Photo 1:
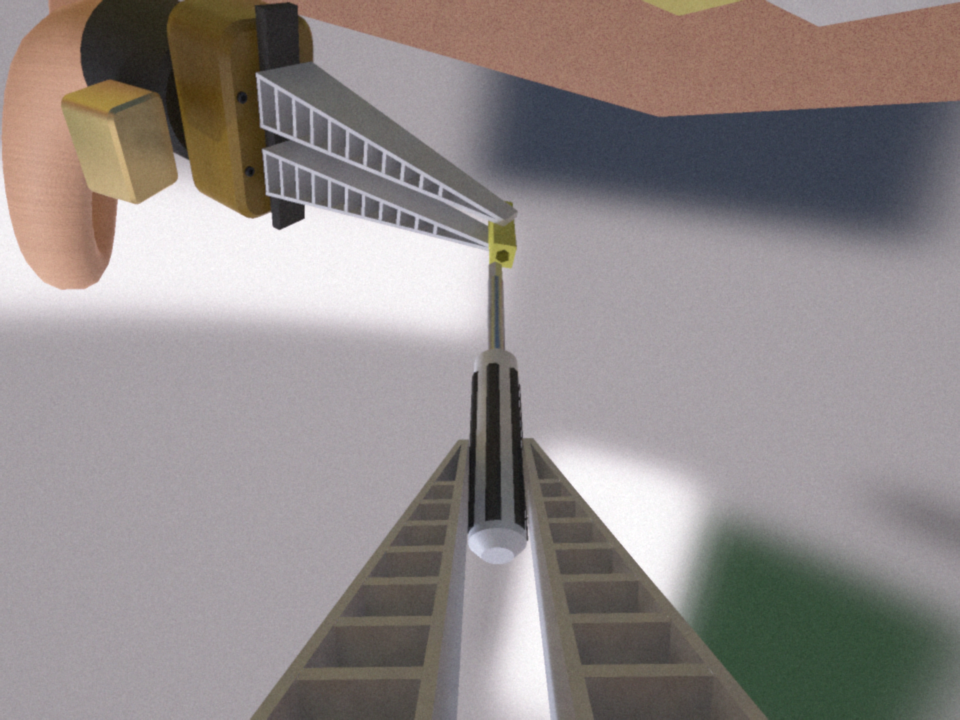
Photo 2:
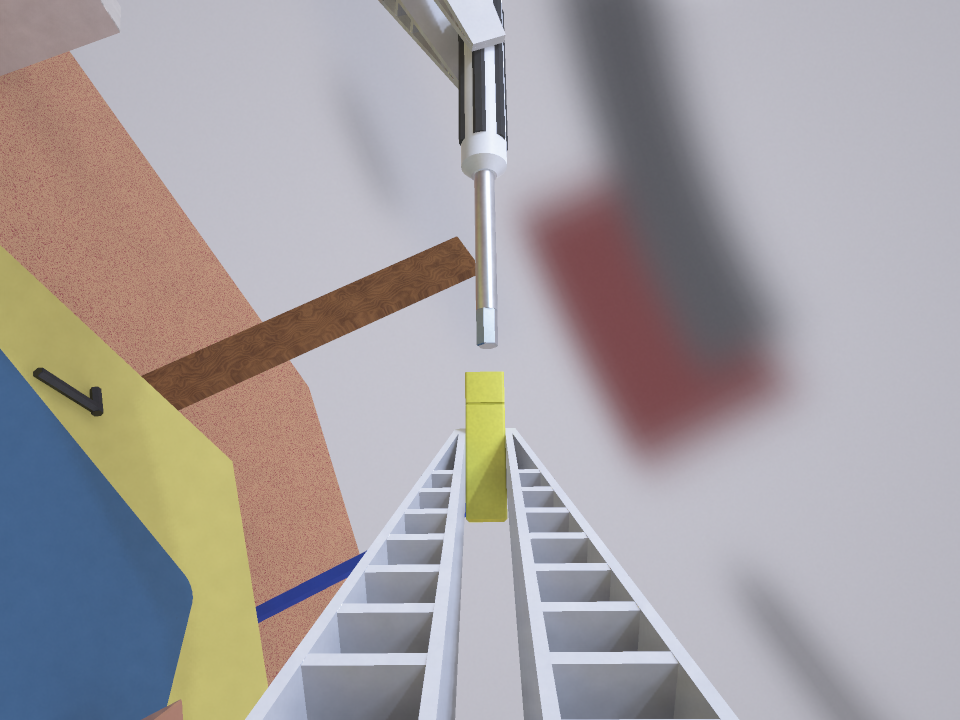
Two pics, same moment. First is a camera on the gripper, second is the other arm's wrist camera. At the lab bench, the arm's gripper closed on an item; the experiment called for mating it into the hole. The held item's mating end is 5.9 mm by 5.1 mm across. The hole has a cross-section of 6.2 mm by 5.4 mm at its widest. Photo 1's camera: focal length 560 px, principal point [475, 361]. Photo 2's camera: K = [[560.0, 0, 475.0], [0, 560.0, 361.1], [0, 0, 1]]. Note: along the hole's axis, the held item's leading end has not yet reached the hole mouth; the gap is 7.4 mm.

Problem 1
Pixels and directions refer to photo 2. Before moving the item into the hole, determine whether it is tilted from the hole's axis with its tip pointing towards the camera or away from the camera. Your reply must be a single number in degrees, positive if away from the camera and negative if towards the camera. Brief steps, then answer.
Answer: Tip at [487, 346]
50 mm back along its center line: [484, 181]
If it were straight, that would be at [484, 183]
The difference has a component of 1.9 px towards the camera
At about 2.03 px/mm, that's 1.9 / 2.03 = 0.9 mm
Its tail end leans asin(0.9 / 50) = 1° that way, so its tip points away from the camera
=> 1
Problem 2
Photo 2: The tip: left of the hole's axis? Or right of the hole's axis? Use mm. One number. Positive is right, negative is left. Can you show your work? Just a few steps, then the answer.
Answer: Tip at [487, 346], hole at [484, 376]
Gap along the axis ≈ 7.4 mm
Pushed straight in, it lands at [487, 373]
Its miss has a component of 3.4 px right
Scale that way ≈ 3.77 px/mm
Offset = 3.4 / 3.77 = 0.9 mm
=> 0.9
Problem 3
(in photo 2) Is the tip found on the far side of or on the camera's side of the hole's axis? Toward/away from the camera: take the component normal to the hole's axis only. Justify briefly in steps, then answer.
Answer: Photo 2: tip at [487, 346], hole at [484, 376]
Photo 1: tip at [495, 267], hole at [502, 256]
Let g be the gap along the axis, d the offset away from photo 2's camera, and s the offset to the right in photo 2
s ≈ 0.9 mm
In photo 2 it looks 7.9 mm out along the axis: 0.97 g - 0.26 d = 7.9
In photo 1 it looks -3.1 mm across the axis (right is positive): 0.97 d - 0.26 s = -3.1
Solving: g = 7.4 mm, d = -3.0 mm
=> camera's side
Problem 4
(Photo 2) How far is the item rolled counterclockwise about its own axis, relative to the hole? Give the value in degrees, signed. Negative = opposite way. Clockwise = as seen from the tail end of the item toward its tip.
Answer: 12
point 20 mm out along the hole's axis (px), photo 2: [483, 306]
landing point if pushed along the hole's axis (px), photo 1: [494, 256]
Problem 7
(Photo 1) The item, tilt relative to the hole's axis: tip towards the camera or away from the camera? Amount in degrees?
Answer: 0 degrees
